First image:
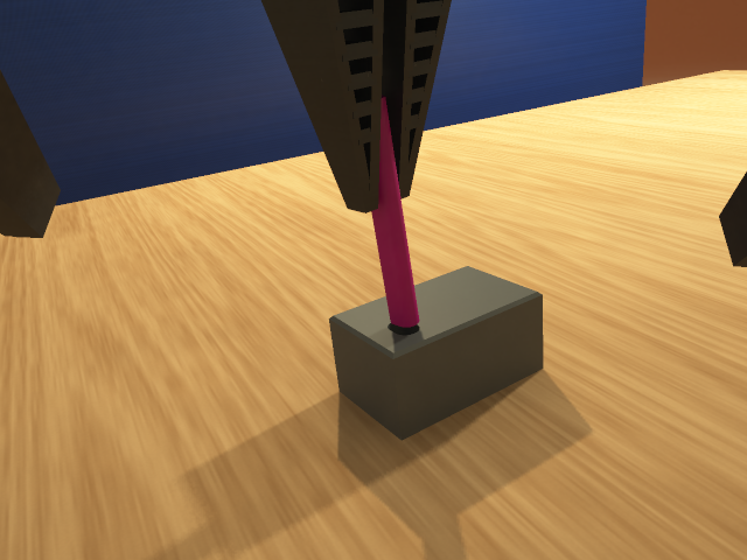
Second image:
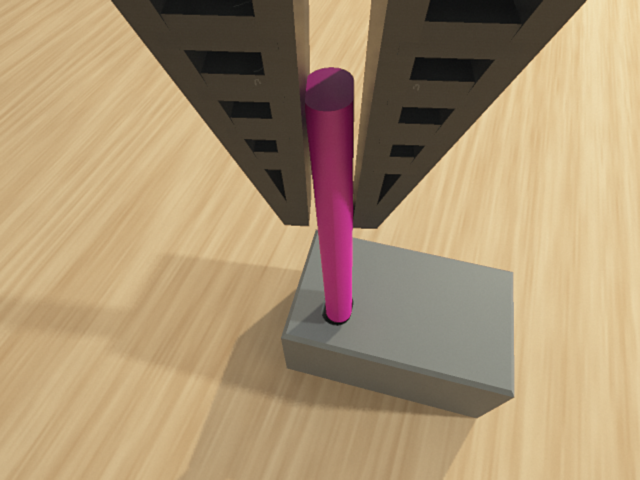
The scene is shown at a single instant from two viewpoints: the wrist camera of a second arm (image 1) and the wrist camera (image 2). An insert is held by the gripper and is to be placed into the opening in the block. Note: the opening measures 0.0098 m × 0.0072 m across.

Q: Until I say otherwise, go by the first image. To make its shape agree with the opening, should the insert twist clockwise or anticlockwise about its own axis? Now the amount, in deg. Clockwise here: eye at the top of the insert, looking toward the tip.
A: Clockwise, 12 degrees
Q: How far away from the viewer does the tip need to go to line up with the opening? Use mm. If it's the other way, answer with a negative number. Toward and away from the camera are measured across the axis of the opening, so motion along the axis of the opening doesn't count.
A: 0
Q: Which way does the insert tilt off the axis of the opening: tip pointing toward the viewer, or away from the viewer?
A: Away
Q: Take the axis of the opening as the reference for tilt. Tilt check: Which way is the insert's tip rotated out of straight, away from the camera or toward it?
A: The tip is rotated 2° away from the camera.
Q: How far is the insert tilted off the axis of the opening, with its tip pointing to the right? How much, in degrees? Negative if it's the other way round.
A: +3
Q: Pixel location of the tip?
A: [404, 320]
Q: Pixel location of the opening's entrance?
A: [403, 327]
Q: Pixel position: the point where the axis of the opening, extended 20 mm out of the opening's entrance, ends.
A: [396, 258]
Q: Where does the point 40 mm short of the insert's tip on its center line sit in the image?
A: [381, 178]
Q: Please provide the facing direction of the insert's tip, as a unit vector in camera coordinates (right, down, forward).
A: [0.17, 0.90, 0.40]
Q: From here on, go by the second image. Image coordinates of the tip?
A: [339, 305]
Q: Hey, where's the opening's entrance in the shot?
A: [337, 306]
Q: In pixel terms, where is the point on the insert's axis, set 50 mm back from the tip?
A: [331, 148]
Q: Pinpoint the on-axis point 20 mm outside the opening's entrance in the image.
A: [342, 266]
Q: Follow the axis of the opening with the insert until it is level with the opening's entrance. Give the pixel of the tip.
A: [338, 308]
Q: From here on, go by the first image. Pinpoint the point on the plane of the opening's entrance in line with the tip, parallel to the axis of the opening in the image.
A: [405, 327]
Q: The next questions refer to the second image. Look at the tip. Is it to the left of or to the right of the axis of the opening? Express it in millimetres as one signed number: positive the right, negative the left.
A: 0
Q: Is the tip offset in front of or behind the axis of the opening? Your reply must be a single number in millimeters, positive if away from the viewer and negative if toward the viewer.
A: 0
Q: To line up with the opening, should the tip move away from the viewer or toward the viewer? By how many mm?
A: 0 mm
